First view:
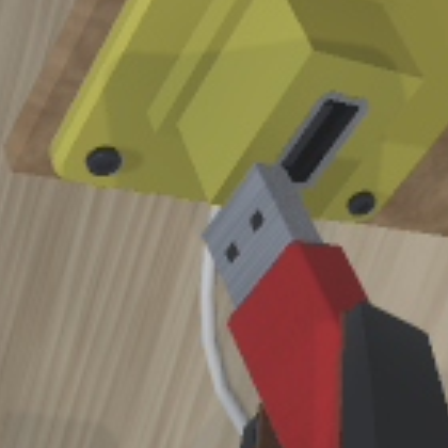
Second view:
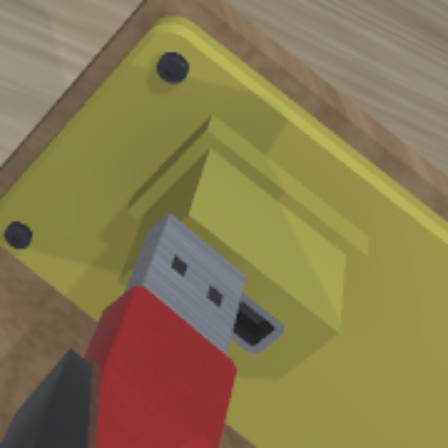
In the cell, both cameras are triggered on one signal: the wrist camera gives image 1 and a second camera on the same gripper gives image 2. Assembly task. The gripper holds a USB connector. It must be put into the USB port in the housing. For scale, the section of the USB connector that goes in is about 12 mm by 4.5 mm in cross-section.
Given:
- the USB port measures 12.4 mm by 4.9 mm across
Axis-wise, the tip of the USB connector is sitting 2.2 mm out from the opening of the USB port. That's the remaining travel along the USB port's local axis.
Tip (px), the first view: (241, 200)
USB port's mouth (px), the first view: (315, 142)
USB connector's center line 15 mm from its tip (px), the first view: (292, 304)
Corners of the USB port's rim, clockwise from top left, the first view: (326, 98), (361, 106), (304, 183), (270, 177)
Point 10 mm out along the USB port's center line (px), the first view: (347, 208)
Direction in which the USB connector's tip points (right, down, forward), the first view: [-0.40, -0.80, 0.46]
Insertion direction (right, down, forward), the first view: [-0.35, -0.79, 0.49]
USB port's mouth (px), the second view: (225, 306)
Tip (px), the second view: (197, 252)
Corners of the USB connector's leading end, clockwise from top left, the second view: (148, 229), (170, 211), (247, 276), (224, 292)
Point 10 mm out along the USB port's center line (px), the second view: (209, 375)
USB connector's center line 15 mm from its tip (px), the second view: (162, 360)
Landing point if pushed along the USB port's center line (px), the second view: (201, 239)
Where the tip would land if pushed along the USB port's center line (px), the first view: (235, 186)
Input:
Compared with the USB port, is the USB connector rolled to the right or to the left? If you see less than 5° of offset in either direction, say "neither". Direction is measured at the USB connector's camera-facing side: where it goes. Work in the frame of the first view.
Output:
neither
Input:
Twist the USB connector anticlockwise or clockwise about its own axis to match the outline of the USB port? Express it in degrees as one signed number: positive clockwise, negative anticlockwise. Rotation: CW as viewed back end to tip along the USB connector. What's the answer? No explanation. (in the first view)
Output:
-2
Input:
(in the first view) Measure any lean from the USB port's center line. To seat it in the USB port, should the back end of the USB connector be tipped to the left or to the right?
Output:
left
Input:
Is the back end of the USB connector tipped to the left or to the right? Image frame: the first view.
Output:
right
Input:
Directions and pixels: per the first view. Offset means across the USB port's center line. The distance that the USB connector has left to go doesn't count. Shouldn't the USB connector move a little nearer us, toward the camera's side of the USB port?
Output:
Yes
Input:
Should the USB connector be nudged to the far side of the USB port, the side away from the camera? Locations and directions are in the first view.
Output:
No
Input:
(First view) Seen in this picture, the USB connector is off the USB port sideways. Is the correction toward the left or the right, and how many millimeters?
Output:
Toward the right, 10 mm
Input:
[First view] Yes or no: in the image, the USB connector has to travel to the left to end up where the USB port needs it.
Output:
No
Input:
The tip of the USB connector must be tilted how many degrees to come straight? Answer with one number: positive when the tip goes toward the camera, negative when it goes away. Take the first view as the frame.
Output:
-2°
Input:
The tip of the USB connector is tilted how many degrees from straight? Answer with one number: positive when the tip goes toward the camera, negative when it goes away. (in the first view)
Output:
+2°
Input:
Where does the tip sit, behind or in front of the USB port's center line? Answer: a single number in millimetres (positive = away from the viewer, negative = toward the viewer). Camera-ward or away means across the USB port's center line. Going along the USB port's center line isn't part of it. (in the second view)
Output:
-9
